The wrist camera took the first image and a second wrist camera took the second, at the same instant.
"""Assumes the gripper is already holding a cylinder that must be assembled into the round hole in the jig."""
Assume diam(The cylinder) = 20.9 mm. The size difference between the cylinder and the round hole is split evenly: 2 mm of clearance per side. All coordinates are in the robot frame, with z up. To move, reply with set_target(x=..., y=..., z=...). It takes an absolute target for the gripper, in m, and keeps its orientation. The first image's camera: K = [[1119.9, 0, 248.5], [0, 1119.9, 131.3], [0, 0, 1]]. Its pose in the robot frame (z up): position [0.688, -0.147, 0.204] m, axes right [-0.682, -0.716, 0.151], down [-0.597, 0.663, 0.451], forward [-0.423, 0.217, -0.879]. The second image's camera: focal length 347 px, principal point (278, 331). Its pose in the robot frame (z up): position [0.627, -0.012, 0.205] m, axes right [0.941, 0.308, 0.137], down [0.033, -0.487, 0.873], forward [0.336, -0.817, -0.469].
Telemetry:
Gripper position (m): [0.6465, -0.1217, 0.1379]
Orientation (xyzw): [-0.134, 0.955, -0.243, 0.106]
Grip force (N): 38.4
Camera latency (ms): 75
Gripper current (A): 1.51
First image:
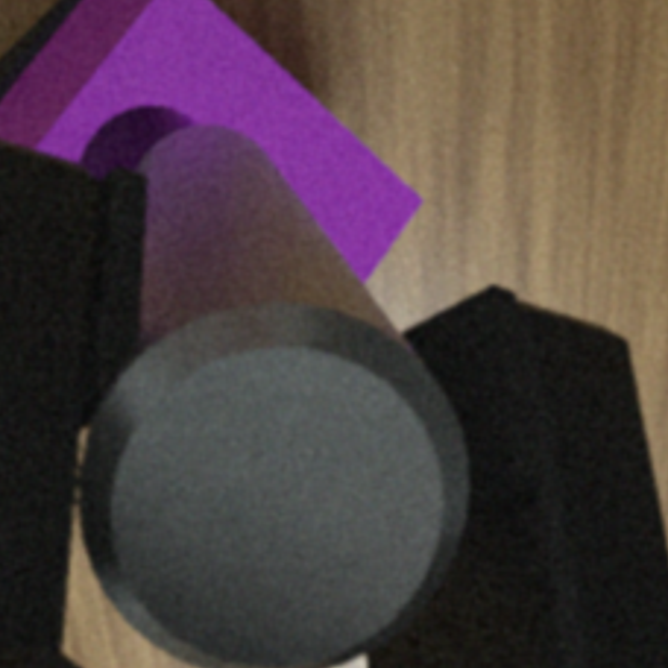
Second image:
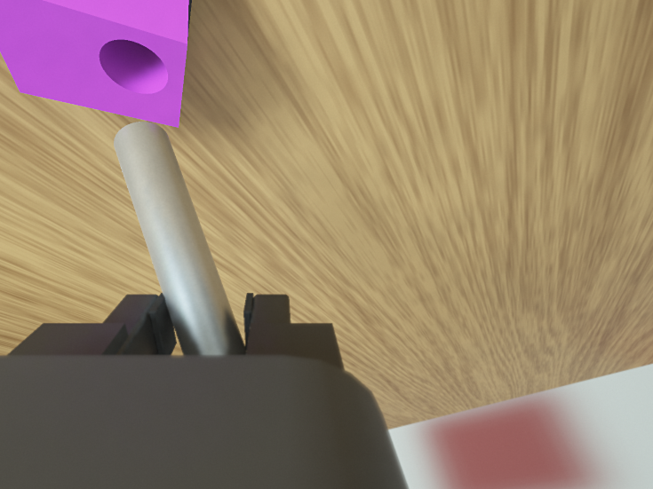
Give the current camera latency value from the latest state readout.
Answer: 75 ms
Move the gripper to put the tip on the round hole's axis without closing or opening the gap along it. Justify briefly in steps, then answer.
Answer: Now at [0.6465, -0.1217, 0.1379]
Move by [-0.0033, 0.0009, 0.0004]
x: 0.6465 - 0.0033 = 0.6432
y: -0.1217 + 0.0009 = -0.1208
z: 0.1379 + 0.0004 = 0.1383
Answer: set_target(x=0.6432, y=-0.1208, z=0.1383)
